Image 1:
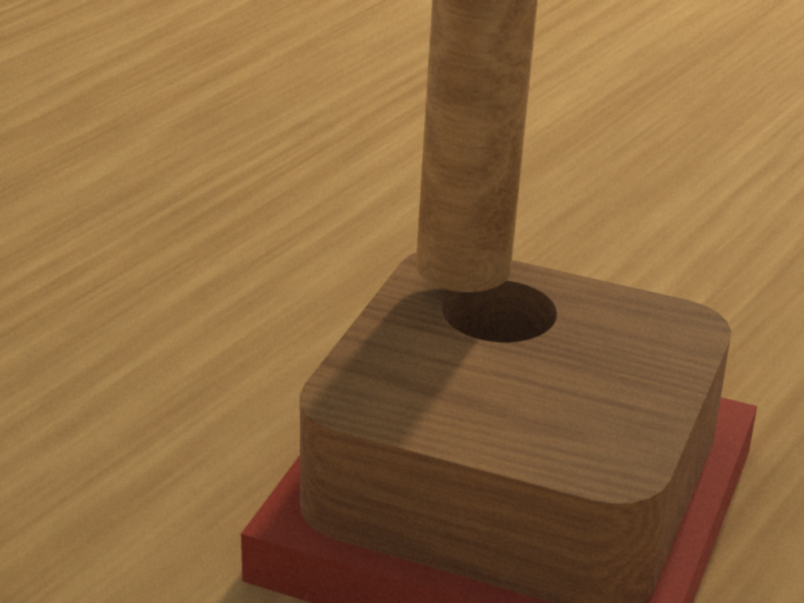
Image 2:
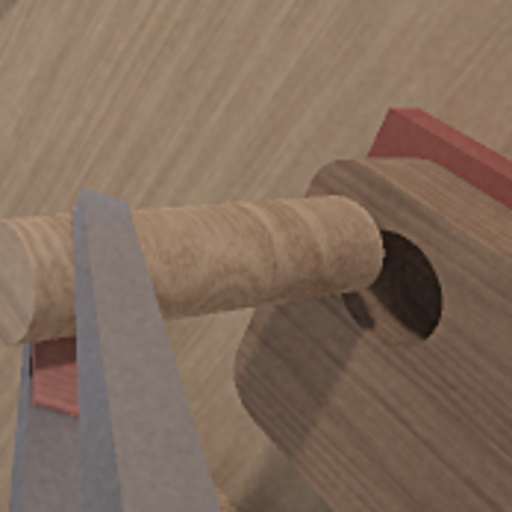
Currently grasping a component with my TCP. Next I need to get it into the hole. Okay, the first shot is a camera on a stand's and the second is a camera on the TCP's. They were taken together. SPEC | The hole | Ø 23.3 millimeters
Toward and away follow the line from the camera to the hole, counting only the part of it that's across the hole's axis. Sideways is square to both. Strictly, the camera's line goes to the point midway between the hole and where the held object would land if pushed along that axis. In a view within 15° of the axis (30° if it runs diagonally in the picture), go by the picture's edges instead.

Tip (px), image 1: (463, 266)
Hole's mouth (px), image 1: (499, 310)
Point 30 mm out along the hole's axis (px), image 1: (508, 179)
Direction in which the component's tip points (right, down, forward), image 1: [-0.05, 0.83, 0.55]
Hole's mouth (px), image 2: (387, 287)
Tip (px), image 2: (340, 243)
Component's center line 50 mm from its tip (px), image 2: (167, 262)
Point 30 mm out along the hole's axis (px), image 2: (288, 299)
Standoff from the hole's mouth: 5.7 mm
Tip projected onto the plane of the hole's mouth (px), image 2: (357, 241)
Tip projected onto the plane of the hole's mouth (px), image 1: (462, 289)
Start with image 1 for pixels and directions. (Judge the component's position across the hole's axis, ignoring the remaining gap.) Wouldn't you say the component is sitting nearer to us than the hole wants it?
No
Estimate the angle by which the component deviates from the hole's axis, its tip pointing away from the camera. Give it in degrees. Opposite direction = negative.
1
